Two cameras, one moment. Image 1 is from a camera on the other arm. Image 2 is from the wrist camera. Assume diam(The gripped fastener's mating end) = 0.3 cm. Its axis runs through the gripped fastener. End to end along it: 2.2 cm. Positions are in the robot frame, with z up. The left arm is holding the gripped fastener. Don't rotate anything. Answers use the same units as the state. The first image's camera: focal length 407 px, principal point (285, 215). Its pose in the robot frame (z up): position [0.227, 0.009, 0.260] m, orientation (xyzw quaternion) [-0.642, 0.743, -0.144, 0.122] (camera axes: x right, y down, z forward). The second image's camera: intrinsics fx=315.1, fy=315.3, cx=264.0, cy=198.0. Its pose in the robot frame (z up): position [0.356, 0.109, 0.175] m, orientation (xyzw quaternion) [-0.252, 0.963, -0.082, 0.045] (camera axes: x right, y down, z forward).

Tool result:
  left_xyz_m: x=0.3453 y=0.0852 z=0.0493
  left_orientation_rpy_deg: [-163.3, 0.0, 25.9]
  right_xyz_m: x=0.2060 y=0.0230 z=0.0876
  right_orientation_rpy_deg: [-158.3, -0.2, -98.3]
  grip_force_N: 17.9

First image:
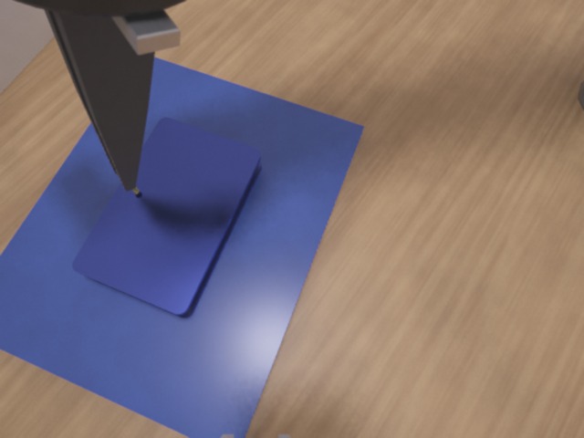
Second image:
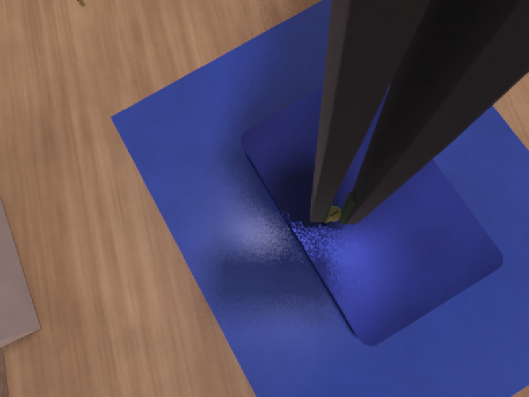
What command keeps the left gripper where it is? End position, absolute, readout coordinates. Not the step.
x=0.3453 y=0.0852 z=0.0493
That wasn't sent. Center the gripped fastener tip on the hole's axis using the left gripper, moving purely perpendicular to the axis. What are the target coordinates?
x=0.3452 y=0.0854 z=0.0493
